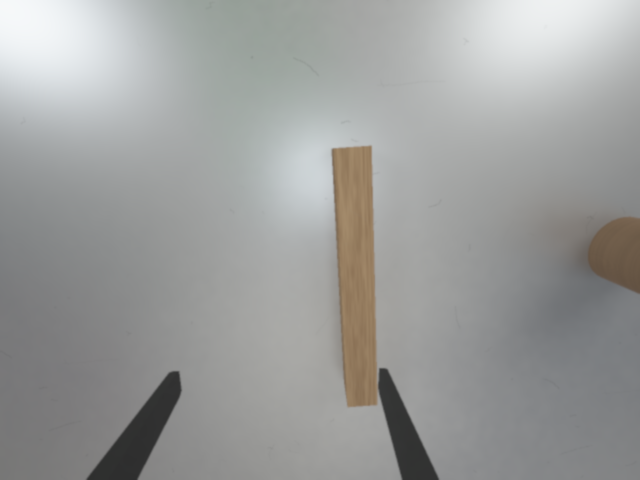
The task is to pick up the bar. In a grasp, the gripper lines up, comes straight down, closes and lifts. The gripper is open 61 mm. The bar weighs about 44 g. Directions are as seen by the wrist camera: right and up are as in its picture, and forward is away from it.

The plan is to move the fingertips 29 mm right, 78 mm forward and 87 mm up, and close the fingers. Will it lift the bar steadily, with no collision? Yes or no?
Yes

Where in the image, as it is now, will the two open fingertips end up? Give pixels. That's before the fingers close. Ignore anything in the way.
(294, 158) and (406, 158)
